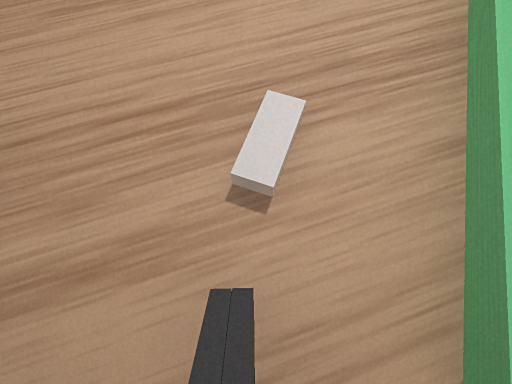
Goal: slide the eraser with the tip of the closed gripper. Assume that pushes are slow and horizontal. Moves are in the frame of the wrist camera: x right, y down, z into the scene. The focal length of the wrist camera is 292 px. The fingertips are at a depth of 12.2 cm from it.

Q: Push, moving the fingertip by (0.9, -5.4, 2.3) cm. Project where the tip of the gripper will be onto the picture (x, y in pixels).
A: (254, 177)

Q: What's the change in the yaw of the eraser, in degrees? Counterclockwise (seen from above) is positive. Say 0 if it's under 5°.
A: 0
